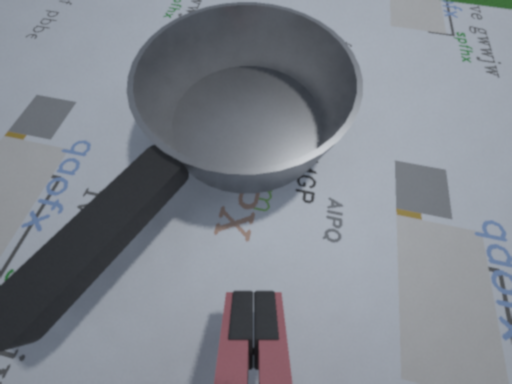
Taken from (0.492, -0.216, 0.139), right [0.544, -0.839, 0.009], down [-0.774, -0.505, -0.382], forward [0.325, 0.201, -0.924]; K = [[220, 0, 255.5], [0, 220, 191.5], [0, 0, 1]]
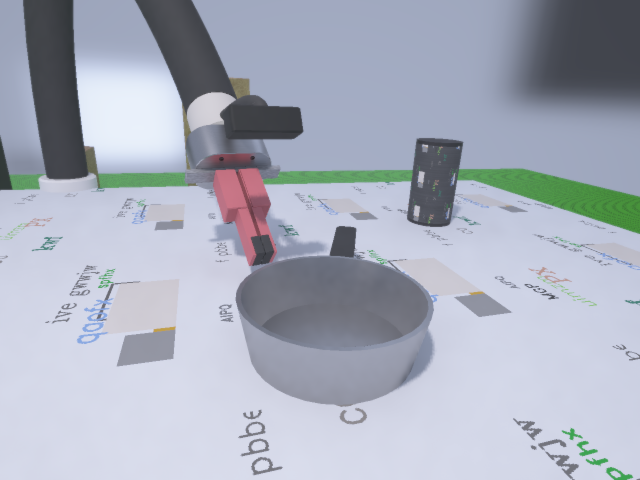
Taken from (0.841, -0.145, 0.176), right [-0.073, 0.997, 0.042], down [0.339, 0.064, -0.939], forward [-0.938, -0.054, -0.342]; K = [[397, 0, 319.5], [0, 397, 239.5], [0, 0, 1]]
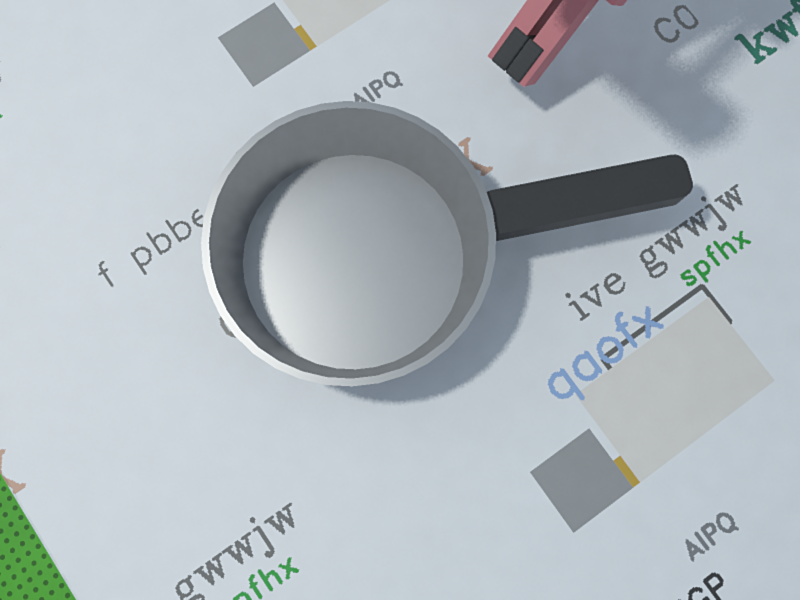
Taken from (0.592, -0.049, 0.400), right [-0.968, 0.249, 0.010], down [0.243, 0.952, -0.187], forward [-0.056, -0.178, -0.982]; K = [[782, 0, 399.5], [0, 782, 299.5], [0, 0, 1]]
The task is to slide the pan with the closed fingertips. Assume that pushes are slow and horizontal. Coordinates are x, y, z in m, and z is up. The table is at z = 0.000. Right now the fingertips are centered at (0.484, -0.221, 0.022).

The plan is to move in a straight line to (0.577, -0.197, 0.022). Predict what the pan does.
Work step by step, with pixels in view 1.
The push goes from (253, 306) to (303, 143).
In view 1, it goes mostly up.
The center of mass is at (241, 113). Projected to the push's height, it's at (240, 106).
The push's line passes right of the center of mass.
Pushing up, right of the center of mass, turns it counterclockwise.
Answer: It slides, and turns counterclockwise by about 20° (seen from above).
